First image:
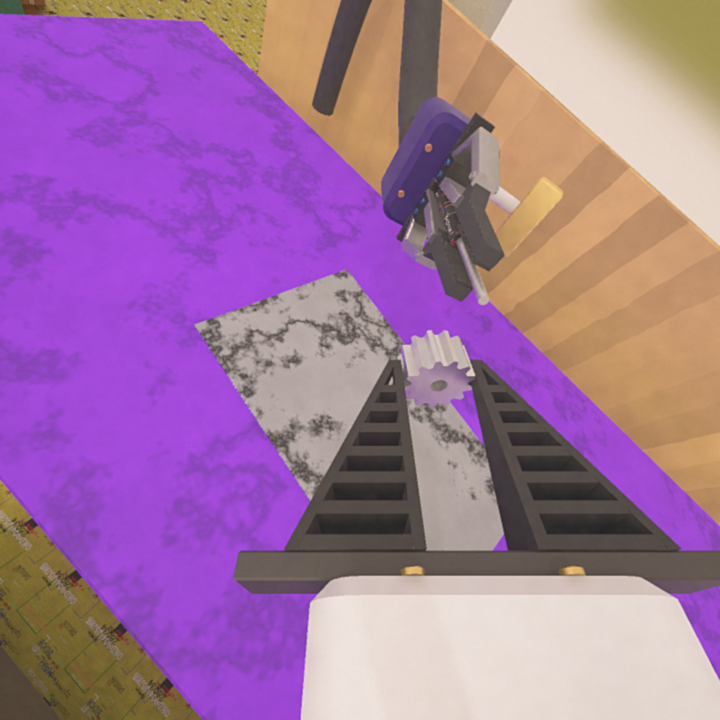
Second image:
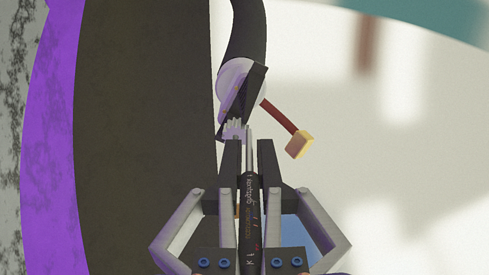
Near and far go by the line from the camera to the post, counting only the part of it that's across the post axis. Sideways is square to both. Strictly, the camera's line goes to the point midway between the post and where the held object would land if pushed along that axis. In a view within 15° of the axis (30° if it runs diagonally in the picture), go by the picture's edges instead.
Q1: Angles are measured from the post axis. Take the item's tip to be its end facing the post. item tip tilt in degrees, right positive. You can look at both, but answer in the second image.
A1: -2

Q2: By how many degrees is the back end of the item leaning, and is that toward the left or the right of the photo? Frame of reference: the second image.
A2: 2°, toward the right.

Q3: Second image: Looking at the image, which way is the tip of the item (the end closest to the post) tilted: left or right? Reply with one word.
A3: left

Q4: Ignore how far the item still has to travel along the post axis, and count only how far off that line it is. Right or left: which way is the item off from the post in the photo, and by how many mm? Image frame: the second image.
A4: Left, 11.2 mm

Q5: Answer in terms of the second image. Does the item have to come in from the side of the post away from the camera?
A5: Yes

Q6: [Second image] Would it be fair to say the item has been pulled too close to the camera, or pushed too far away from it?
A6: pushed

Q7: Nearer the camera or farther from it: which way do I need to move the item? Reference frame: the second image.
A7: Nearer the camera.
